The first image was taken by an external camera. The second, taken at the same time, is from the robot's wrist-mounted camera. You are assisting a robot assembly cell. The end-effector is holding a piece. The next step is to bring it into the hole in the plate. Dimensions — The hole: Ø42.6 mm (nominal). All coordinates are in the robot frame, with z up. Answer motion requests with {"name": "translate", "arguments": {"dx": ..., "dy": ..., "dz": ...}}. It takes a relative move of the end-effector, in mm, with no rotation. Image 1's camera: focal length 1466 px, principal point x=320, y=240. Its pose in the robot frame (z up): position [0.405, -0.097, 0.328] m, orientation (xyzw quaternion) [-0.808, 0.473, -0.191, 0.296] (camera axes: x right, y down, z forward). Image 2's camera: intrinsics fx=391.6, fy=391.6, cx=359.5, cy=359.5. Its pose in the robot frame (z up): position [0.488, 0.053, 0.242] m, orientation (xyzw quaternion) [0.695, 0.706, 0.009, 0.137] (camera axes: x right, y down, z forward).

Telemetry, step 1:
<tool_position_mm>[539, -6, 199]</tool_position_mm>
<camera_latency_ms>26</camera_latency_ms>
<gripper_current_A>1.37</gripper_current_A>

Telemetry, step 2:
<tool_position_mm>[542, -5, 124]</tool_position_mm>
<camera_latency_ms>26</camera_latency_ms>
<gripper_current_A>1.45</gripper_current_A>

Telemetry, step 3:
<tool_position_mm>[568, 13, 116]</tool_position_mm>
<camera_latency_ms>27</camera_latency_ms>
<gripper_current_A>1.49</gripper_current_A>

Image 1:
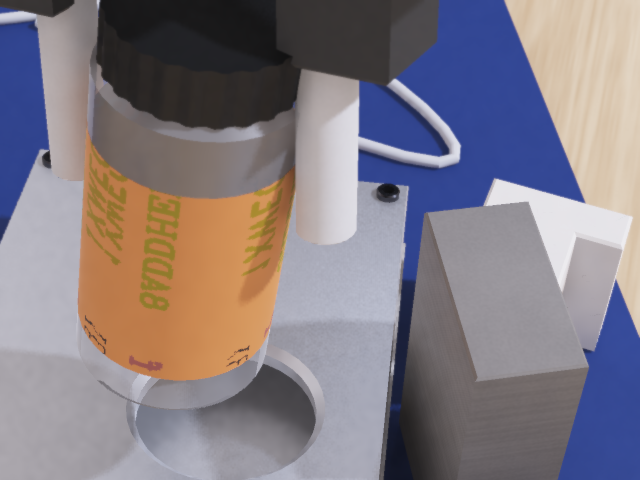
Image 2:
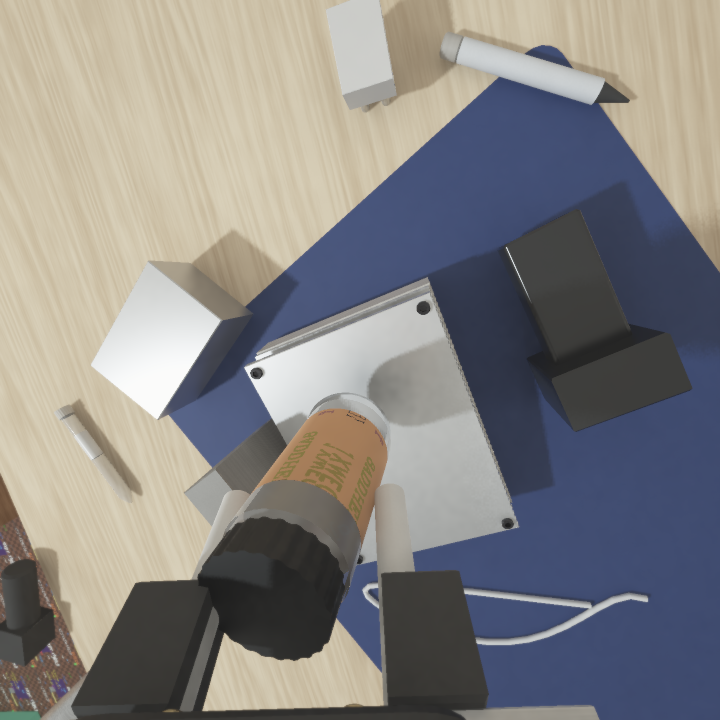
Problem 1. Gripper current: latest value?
1.49 A
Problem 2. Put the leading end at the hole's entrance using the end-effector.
{"name": "translate", "arguments": {"dx": 10, "dy": -7, "dz": -31}}
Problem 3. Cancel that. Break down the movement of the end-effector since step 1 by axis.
[29, 19, -83]
